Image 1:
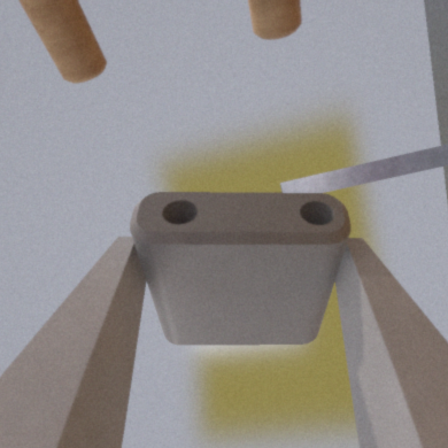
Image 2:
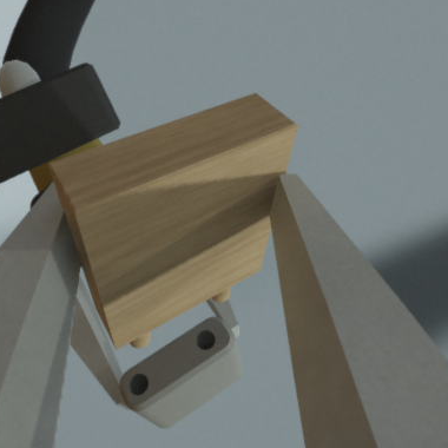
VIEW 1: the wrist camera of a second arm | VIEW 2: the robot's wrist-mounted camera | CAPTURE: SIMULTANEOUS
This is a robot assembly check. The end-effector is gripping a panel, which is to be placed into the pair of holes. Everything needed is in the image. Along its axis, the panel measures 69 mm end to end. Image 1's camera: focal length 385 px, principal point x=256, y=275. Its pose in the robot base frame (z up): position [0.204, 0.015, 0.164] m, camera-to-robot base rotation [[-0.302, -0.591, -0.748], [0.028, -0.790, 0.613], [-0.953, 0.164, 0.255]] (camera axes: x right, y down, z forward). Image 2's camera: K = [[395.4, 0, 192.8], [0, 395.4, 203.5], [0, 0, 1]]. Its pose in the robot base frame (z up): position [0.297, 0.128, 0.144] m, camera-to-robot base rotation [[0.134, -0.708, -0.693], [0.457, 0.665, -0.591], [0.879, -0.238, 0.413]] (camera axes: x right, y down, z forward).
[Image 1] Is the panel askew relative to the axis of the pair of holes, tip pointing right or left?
Right
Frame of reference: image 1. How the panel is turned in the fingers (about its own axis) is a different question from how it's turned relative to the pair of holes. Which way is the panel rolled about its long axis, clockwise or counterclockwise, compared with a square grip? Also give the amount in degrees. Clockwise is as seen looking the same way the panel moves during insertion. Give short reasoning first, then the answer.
Across its tip, its midline runs from x=66, y=78 to x=301, y=25
Square in the fingers, that would run from x=93, y=49 to x=290, y=56
So it's rolled about 30° counterclockwise
=> Counterclockwise, 30 degrees
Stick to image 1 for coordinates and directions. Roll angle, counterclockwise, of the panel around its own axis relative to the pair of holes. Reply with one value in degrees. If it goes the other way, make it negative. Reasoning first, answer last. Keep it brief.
Across its tip, its midline runs from x=66, y=78 to x=301, y=25
Matched to the pair of holes, that would run from x=67, y=76 to x=301, y=26
So it's rolled about 1° counterclockwise
=> 1
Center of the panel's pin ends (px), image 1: x=179, y=52
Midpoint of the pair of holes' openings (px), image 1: x=249, y=212
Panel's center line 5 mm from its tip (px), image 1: x=167, y=14
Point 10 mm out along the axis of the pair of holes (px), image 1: x=249, y=174
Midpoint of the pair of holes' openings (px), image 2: x=172, y=361
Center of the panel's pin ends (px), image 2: x=181, y=314
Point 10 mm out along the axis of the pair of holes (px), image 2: x=167, y=354
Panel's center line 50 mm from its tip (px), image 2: x=180, y=210
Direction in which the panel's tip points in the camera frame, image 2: [-0.02, 0.68, 0.74]
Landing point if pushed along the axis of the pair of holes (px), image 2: x=196, y=345
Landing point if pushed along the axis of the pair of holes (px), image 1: x=198, y=212
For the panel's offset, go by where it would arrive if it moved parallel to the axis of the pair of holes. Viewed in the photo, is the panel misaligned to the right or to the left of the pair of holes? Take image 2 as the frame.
Right
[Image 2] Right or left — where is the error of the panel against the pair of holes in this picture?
Right
